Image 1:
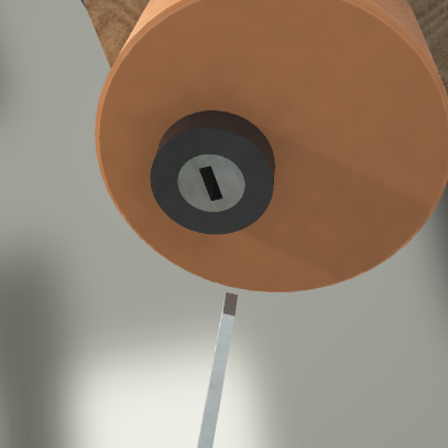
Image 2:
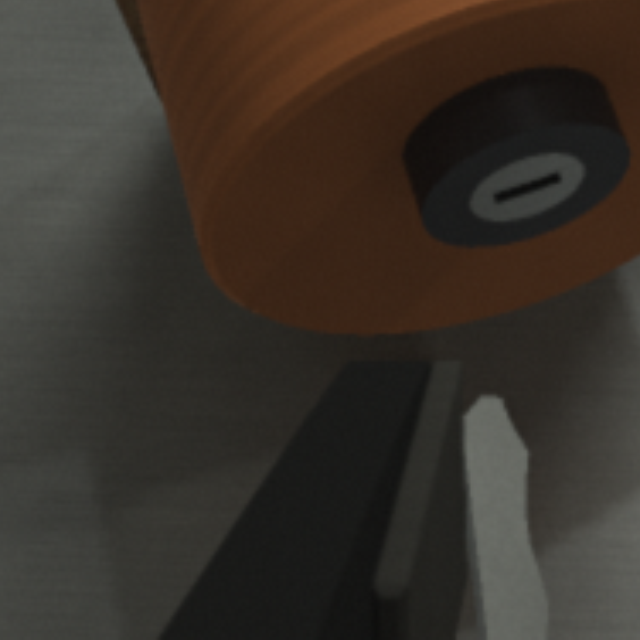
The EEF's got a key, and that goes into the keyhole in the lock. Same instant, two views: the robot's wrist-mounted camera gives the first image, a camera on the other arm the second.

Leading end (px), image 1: (231, 297)
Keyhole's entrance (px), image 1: (211, 183)
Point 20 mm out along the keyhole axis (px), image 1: (199, 243)
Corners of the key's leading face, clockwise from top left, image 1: (226, 292), (237, 294), (236, 302), (224, 299)
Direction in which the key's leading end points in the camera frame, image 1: [0.21, -0.63, 0.74]
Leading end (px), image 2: (487, 402)
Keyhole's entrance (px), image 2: (527, 187)
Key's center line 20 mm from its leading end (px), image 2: (510, 577)
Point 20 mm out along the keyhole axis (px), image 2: (582, 343)
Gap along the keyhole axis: 21.7 mm
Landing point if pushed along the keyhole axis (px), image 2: (432, 230)
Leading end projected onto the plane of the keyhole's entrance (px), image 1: (239, 227)

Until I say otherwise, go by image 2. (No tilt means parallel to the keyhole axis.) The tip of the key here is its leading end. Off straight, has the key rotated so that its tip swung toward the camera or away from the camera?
Away from the camera

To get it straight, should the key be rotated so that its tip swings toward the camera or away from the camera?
Toward the camera

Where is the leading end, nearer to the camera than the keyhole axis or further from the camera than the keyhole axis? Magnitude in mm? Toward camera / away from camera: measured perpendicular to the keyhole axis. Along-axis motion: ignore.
Further, 1.9 mm

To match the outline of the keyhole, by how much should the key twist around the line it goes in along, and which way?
Anticlockwise, 27°.

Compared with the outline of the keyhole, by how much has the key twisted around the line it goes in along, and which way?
Clockwise, 27°.

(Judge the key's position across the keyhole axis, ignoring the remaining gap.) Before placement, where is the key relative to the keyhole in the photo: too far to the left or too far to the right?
It's too far to the left.

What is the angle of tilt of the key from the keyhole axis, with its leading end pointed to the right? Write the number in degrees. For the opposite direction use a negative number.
9

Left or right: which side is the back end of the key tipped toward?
Left
